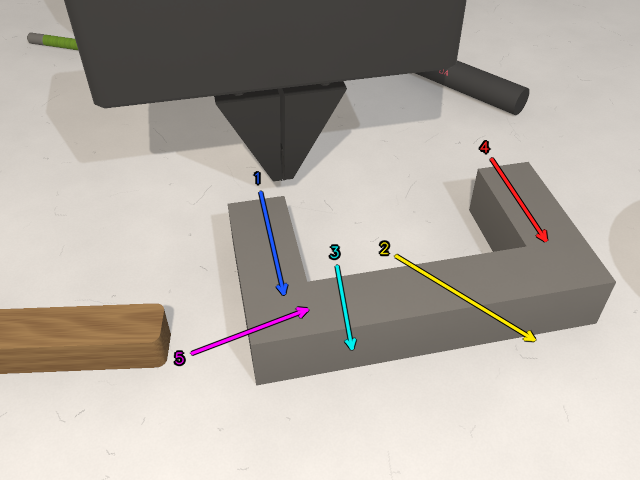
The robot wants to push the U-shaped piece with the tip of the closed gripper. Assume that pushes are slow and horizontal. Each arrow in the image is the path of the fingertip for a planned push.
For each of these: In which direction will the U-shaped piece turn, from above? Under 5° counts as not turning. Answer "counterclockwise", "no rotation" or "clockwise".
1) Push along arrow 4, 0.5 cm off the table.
clockwise
